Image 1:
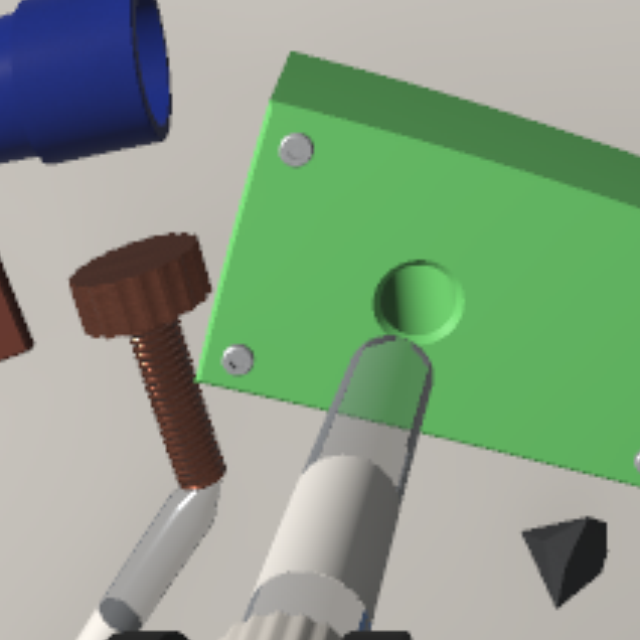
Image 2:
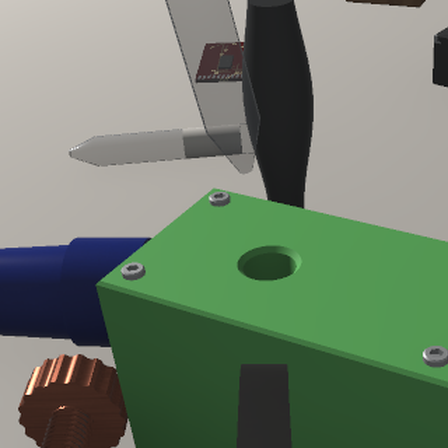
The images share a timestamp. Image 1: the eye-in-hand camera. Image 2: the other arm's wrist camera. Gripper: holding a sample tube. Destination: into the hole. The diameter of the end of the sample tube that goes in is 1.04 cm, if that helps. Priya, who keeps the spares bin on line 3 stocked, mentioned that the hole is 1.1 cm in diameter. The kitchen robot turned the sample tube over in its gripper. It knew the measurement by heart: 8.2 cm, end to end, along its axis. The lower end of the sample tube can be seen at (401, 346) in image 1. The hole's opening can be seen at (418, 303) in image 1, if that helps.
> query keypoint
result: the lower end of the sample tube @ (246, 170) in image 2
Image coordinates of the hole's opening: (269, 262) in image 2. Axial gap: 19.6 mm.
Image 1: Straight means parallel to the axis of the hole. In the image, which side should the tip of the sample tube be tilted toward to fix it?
Left
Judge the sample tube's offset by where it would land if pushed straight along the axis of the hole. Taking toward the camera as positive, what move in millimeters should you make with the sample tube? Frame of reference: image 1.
-1.7 mm
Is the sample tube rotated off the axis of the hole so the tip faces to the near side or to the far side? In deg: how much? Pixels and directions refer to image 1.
1° to the far side
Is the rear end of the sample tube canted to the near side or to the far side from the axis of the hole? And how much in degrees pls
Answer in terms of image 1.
1° to the near side
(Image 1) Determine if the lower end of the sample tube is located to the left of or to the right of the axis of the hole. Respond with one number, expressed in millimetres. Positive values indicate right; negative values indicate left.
-3.0
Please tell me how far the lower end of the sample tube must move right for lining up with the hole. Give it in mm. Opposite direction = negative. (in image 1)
3.0
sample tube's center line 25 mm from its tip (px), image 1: (370, 432)
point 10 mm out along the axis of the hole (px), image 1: (422, 328)
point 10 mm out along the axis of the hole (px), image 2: (265, 219)
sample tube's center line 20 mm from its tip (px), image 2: (216, 68)
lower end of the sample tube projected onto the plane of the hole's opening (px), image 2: (255, 258)
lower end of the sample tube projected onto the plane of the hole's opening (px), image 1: (396, 294)
